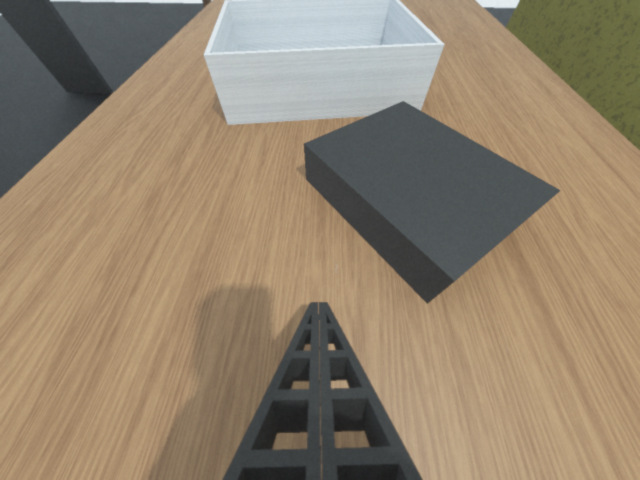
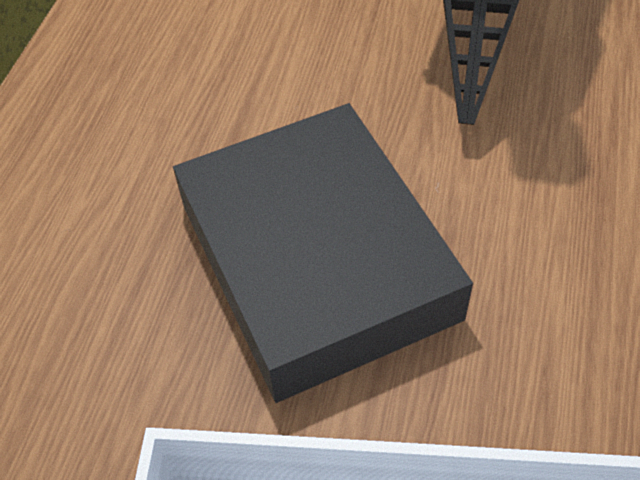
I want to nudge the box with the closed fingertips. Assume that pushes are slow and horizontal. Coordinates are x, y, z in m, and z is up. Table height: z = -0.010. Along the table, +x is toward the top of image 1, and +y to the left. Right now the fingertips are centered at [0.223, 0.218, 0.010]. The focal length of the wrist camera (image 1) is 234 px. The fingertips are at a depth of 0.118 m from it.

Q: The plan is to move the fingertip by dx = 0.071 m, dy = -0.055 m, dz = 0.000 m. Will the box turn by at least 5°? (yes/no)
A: no

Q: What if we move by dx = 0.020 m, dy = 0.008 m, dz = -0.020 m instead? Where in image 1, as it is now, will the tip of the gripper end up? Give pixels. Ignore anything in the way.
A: [305, 284]

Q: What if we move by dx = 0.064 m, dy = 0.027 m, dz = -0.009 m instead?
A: [279, 217]

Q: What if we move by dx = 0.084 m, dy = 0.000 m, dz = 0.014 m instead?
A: [319, 169]
